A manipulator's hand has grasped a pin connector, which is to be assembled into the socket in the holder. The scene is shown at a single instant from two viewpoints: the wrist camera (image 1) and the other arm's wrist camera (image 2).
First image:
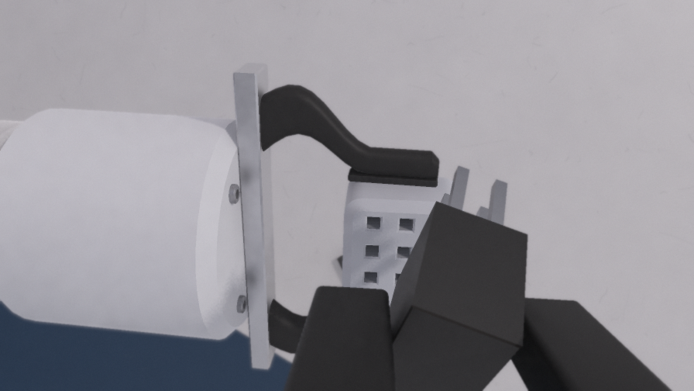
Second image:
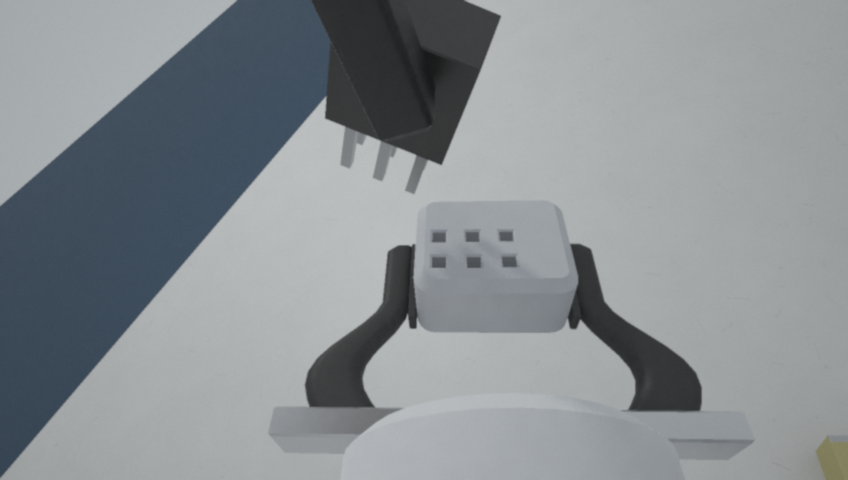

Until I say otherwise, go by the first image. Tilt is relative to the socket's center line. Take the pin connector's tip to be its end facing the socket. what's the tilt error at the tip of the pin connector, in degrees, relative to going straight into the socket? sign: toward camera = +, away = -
+14°

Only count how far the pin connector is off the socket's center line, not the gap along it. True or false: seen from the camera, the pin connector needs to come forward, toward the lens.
False

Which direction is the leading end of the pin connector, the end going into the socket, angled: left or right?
right

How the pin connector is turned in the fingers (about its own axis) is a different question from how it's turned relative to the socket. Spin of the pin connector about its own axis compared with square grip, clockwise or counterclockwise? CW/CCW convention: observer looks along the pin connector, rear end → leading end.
Clockwise

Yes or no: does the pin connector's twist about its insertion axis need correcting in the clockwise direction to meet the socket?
No
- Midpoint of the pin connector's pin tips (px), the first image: (466, 205)
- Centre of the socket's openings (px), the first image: (387, 252)
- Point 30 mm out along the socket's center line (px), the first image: (389, 329)
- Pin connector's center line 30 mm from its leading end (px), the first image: (446, 318)
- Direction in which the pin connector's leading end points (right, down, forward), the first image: [0.28, -0.65, 0.71]
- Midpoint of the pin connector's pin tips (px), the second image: (384, 164)
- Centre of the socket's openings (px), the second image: (473, 247)
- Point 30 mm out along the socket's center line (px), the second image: (477, 139)
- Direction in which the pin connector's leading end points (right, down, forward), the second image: [-0.23, 0.50, 0.84]
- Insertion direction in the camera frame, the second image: [0.05, 0.69, 0.72]
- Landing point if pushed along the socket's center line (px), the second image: (390, 205)
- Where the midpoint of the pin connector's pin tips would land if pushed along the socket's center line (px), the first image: (458, 180)

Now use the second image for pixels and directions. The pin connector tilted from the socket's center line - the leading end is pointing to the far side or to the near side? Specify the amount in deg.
Far side, 13°

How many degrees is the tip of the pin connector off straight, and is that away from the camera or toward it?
13°, away from the camera

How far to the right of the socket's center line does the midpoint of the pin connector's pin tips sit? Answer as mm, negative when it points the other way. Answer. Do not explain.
-19.6

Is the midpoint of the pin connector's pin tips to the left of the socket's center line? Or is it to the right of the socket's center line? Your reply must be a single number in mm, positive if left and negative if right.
19.6
